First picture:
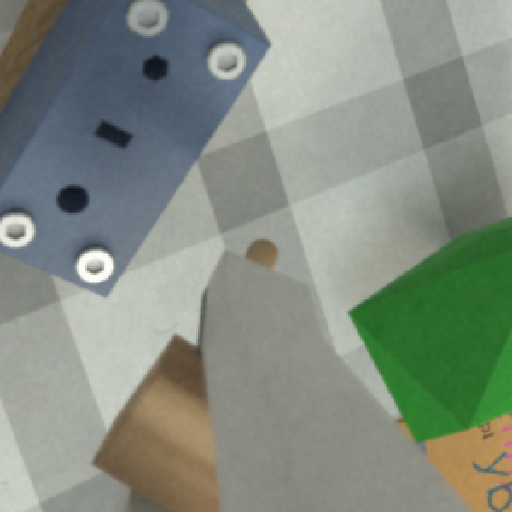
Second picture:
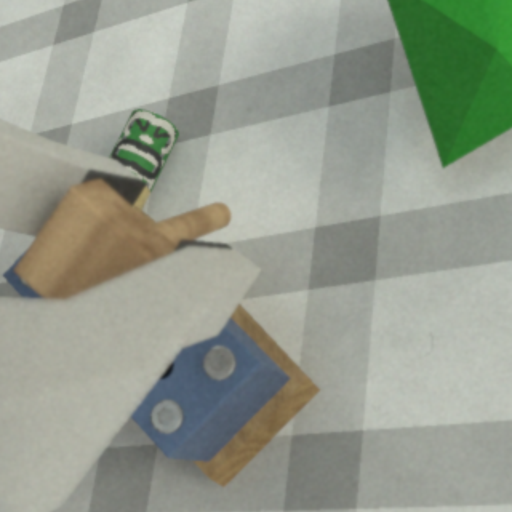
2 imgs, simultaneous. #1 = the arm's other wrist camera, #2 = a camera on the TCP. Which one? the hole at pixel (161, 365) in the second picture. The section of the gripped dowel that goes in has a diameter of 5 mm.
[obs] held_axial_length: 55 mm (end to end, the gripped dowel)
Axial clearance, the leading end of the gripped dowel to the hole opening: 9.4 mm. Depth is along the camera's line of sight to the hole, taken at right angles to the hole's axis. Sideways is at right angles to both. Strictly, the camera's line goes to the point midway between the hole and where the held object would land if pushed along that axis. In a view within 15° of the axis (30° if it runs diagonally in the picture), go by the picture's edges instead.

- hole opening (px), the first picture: (72, 199)
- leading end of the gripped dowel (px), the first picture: (263, 251)
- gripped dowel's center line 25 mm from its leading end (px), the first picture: (231, 328)
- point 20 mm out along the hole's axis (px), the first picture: (80, 259)
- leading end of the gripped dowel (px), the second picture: (219, 215)
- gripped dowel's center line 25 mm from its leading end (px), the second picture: (166, 234)
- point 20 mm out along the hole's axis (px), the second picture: (127, 354)
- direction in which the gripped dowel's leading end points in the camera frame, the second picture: [0.36, -0.18, 0.92]
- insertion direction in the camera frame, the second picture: [0.26, 0.18, 0.95]
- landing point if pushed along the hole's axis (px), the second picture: (231, 226)
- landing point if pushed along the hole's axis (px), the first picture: (252, 225)
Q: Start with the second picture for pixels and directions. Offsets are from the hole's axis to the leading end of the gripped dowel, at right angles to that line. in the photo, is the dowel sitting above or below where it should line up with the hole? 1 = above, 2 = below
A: 1
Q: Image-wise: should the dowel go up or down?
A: Down
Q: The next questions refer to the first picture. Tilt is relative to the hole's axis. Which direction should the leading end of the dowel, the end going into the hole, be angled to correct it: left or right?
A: left
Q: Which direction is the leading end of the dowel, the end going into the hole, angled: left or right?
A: right
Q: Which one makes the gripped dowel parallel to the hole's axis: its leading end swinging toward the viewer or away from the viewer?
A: toward
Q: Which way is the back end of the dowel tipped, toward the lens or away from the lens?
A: Toward the lens
